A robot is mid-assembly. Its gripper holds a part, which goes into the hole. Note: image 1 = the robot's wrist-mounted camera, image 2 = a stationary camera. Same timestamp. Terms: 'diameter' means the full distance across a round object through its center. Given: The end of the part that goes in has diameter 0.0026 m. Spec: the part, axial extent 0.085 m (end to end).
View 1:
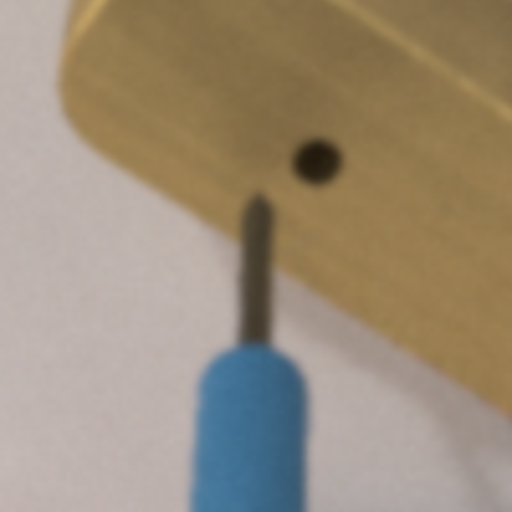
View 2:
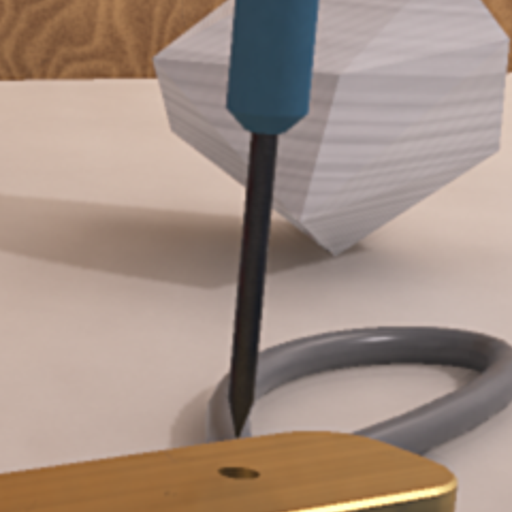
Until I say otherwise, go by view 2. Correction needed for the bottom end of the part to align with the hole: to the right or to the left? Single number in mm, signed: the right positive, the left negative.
0
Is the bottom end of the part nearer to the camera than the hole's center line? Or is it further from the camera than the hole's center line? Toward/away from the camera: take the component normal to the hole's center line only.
further
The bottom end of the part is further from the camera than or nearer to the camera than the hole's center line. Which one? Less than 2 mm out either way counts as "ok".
further
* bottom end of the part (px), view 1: (259, 192)
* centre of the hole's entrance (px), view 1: (317, 162)
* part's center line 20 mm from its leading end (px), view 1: (255, 312)
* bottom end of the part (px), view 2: (237, 437)
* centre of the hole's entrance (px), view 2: (239, 473)
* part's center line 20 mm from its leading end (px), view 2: (255, 236)
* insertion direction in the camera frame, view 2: [-0.05, 0.97, 0.25]
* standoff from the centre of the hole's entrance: 2 mm
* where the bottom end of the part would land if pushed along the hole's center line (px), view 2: (235, 458)
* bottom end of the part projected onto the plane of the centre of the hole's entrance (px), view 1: (260, 180)
